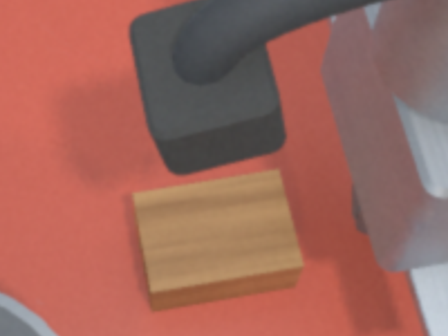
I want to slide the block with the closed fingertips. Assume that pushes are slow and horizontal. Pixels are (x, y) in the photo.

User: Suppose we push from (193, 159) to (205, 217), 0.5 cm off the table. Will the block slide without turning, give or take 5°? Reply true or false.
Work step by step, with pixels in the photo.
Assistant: In the photo, it goes mostly down.
The center of mass is at (214, 240). Projected to the push's height, it's at (214, 247).
The push's line passes through the center of mass.
Pushing down, through the center of mass, slides it with almost no turn.
Answer: true
